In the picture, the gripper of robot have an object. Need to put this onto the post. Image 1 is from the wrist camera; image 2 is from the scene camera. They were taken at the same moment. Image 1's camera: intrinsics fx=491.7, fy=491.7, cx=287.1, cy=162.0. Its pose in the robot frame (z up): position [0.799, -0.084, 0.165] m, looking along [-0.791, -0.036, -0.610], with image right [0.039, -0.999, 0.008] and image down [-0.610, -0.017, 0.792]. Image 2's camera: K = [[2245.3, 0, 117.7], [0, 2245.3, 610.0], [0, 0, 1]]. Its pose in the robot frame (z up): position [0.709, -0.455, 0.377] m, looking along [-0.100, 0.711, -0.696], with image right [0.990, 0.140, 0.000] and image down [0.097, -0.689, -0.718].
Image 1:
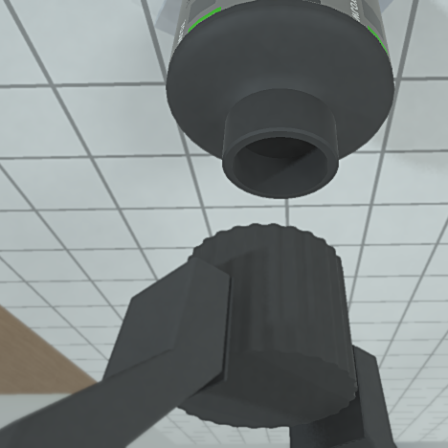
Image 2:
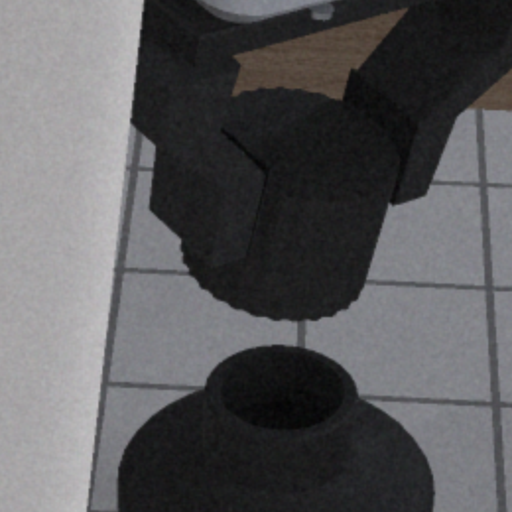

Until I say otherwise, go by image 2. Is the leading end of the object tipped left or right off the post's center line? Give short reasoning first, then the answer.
Leading end at [272, 262]
20 mm back along its center line: [294, 179]
If it were straight, that would be at [277, 177]
The difference has a component of 16.9 px right
At about 5.16 px/mm, that's 16.9 / 5.16 = 3.3 mm
Its back end leans asin(3.3 / 20) = 9° that way, so its leading end points left
Final answer: Left
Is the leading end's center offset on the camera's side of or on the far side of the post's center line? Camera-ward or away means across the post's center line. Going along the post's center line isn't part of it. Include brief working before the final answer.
Image 2: leading end at [272, 262], post at [281, 389]
Image 1: leading end at [264, 273], post at [280, 168]
Let g be the gap along the axis, d the offset away from image 2's camera, and s the offset to the right in image 2
s ≈ -3.4 mm
In image 2 it looks 25.3 mm out along the axis: 0.78 g + 0.62 d = 25.3
In image 1 it looks -3.8 mm across the axis (right is positive): -1.0 d - 0.03 s = -3.8
Solving: g = 29.3 mm, d = 3.9 mm
Final answer: Far side
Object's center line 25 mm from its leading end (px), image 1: [262, 376]
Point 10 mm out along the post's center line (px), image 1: [280, 198]
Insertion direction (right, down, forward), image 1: [-0.01, -0.79, 0.61]
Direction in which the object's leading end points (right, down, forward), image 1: [-0.02, -0.68, 0.73]
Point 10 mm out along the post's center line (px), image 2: [283, 351]
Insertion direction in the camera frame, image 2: [0.00, 0.72, 0.70]
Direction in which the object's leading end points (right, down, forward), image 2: [-0.16, 0.69, 0.71]
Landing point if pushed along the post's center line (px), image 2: [266, 377]
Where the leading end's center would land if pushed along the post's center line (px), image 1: [266, 175]
